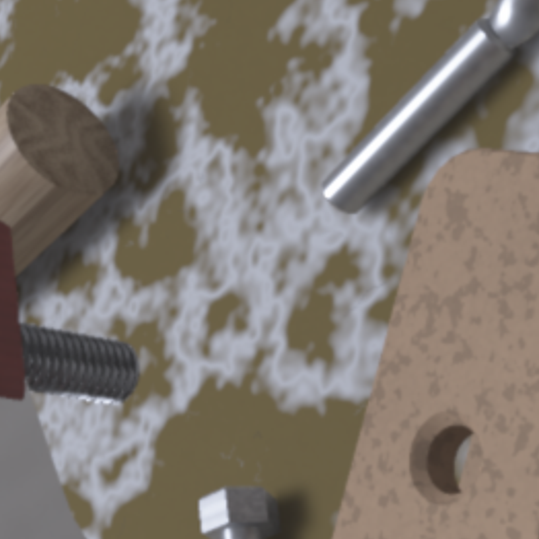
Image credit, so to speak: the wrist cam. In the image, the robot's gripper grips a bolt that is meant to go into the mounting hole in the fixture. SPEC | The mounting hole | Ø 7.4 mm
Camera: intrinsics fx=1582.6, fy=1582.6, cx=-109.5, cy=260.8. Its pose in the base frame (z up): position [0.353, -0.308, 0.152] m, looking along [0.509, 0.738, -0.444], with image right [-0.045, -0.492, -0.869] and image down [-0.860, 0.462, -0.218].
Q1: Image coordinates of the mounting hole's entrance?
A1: [445, 457]
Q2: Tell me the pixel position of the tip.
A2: [119, 373]
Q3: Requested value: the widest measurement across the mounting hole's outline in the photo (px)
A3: 71
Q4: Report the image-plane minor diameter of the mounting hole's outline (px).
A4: 54
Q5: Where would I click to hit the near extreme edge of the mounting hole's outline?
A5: [472, 463]
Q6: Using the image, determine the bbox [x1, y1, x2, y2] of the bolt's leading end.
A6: [99, 342, 141, 404]
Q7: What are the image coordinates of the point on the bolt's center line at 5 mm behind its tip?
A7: [77, 365]
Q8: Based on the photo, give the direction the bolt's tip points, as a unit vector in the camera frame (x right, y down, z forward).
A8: [0.84, 0.17, 0.52]
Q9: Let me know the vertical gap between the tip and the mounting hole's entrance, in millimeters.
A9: 44.1
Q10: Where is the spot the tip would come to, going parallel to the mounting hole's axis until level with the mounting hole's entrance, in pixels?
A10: [461, 452]
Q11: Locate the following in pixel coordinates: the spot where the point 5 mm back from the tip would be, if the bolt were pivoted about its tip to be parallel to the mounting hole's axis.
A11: [75, 362]
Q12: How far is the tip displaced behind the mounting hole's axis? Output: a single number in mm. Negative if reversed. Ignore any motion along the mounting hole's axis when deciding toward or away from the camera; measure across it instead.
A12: -2.0
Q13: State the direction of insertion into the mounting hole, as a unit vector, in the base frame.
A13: [0.00, 0.00, -1.00]
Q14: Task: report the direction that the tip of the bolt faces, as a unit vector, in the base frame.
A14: [0.08, 0.05, -1.00]
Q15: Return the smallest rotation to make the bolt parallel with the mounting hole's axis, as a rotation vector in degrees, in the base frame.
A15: [-3, 5, 0]
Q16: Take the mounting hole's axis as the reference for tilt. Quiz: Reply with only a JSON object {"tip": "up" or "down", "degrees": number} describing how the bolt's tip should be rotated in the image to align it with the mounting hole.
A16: {"tip": "down", "degrees": 2}
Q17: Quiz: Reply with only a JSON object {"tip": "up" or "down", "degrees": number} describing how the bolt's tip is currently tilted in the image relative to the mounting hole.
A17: {"tip": "up", "degrees": 2}
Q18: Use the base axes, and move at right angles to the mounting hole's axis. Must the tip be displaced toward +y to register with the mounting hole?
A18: yes
